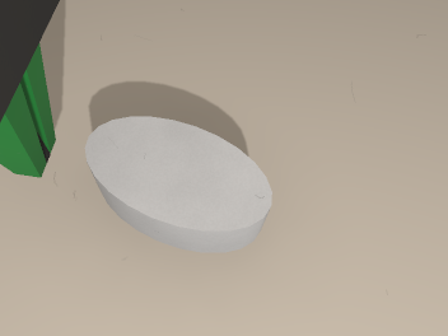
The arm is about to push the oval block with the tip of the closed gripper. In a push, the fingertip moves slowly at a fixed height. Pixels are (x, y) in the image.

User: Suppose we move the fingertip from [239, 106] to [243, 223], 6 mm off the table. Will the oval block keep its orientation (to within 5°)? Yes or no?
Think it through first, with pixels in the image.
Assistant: In the image, it goes mostly down.
The center of mass is at [176, 184]. Projected to the push's height, it's at [177, 191].
The push's line passes right of the center of mass.
Pushing down, right of the center of mass, turns it clockwise.
Answer: No
